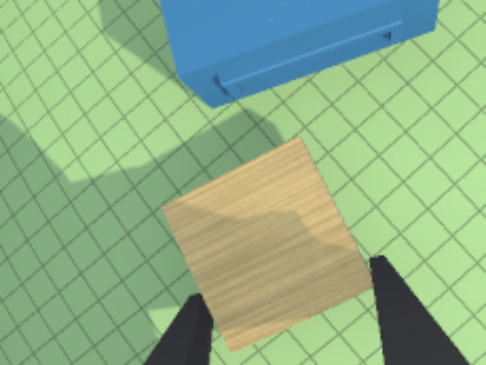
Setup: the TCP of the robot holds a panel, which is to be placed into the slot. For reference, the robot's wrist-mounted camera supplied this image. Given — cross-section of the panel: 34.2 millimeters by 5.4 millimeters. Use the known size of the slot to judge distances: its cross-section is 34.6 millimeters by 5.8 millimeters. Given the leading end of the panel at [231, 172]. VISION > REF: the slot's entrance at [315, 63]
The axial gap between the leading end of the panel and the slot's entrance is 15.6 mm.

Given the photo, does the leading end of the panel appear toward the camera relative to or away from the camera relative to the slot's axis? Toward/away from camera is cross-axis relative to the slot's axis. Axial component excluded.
Away

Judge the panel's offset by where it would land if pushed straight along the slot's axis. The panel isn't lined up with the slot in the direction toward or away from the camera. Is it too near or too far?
Too far

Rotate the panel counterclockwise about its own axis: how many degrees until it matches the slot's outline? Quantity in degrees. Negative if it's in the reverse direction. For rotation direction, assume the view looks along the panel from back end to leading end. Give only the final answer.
-1

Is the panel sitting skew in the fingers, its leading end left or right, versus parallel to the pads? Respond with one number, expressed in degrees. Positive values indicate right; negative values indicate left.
-14

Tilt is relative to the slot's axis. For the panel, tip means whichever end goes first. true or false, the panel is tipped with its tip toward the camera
true

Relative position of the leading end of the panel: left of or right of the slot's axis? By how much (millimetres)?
25 mm left

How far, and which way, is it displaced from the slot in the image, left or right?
25 mm left

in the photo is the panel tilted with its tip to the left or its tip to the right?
left
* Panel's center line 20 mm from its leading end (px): [271, 254]
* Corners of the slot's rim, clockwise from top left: [237, 85], [390, 31], [391, 41], [243, 93]
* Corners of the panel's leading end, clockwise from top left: [160, 205], [298, 135], [302, 138], [169, 206]
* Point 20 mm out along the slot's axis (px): [345, 148]
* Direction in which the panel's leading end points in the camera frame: [-0.44, -0.85, 0.27]
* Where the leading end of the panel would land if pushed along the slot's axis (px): [213, 108]
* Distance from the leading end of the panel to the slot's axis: 26 mm
